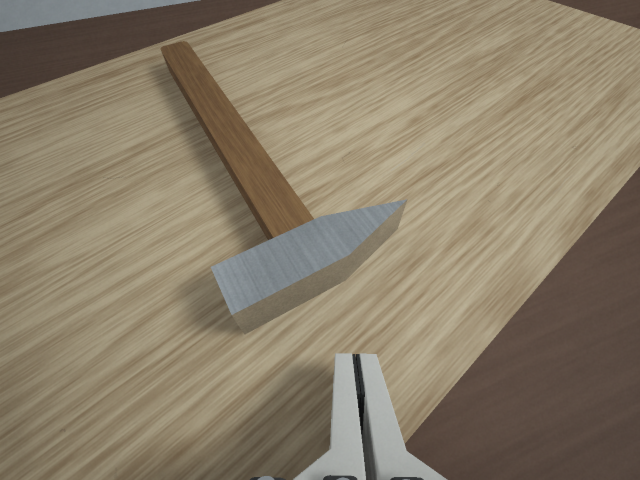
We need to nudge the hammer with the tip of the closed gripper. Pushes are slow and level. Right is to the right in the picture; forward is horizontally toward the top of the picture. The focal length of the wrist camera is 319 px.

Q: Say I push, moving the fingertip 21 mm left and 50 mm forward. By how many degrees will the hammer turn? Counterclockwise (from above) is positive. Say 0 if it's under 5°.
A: 0

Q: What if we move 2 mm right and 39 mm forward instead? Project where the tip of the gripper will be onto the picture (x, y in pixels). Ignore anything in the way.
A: (354, 273)

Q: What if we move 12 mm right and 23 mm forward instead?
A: (384, 311)

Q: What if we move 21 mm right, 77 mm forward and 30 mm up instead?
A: (403, 149)
